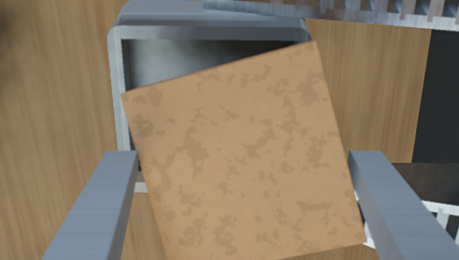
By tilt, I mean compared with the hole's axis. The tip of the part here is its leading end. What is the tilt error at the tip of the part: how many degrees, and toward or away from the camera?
20° away from the camera
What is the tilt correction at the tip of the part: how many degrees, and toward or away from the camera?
20° toward the camera
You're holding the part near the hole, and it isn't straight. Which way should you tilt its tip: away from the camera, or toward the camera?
toward
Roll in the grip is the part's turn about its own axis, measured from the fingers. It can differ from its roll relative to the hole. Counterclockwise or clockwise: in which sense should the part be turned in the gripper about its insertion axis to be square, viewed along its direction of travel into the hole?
Clockwise
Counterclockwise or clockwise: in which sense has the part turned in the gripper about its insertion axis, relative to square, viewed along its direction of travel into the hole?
Counterclockwise
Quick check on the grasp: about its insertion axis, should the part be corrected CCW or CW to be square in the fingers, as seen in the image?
CW
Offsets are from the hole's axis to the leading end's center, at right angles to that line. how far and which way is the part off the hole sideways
11.7 mm right
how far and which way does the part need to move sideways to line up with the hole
11.7 mm left
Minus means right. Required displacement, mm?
11.7 mm
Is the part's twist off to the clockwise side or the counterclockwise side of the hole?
counterclockwise
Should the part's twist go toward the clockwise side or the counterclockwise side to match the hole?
clockwise
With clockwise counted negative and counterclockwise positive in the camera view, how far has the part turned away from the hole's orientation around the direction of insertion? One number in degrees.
+17°
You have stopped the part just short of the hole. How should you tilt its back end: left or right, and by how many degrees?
Right, 8°
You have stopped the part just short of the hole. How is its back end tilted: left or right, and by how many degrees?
Left, 8°
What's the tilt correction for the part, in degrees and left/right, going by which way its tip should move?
8° left
